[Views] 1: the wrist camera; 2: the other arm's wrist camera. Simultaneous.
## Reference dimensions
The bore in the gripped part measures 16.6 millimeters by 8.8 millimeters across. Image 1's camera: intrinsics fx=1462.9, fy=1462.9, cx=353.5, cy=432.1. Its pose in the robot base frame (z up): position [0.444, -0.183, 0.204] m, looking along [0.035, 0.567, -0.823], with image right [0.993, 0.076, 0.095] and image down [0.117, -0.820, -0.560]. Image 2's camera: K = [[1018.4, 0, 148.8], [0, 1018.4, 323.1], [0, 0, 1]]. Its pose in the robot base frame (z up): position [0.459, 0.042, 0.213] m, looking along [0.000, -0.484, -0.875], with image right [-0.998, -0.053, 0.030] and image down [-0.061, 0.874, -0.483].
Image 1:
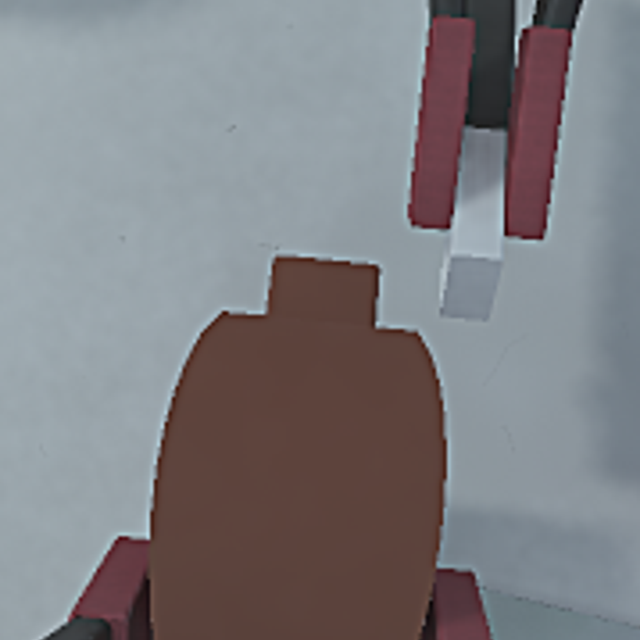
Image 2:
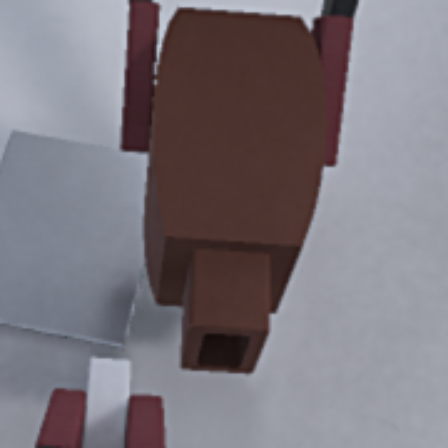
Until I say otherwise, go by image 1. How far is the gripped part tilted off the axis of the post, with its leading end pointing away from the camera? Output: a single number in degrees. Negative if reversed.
+9
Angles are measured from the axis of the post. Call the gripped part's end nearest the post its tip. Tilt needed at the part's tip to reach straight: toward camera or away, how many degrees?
Toward, 9°
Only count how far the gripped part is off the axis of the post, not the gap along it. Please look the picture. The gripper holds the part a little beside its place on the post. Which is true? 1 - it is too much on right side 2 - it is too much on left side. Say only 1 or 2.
2
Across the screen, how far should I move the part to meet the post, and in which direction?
21.2 mm to the right
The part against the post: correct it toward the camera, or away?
away
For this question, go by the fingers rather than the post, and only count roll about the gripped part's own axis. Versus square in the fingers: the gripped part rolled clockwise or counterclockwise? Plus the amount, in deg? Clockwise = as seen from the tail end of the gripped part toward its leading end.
0°
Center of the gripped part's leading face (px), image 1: (322, 315)
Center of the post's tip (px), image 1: (470, 288)
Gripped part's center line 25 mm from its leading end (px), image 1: (307, 448)
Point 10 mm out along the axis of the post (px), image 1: (467, 344)
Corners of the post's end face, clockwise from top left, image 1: (451, 254), (503, 259), (488, 321), (439, 316)
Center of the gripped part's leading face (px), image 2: (222, 351)
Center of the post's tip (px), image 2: (109, 379)
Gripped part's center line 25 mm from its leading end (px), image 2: (225, 237)
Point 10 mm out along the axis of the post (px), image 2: (113, 334)
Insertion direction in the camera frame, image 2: [-0.05, 0.84, -0.54]
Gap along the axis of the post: 7.8 mm
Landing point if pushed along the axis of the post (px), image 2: (222, 386)
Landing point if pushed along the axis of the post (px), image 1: (327, 272)
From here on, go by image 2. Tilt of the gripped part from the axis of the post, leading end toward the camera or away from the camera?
Away
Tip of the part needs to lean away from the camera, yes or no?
No
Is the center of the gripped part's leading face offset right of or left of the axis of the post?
Right
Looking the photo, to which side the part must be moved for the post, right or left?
Left
